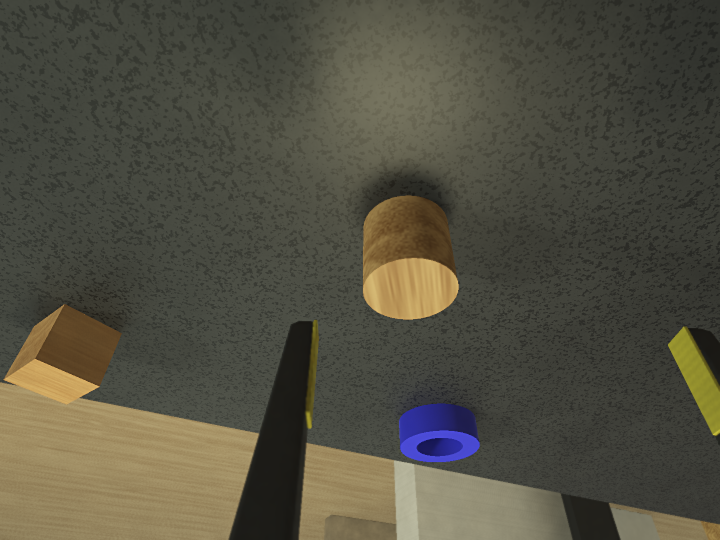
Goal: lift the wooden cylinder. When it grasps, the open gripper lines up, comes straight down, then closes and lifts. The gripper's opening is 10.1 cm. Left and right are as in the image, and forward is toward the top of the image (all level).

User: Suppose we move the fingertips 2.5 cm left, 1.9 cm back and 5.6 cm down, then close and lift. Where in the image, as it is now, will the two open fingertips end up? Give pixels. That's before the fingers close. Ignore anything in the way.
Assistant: [266, 239] and [524, 244]

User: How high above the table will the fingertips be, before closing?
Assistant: 1.8 cm

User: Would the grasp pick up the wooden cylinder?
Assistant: Yes
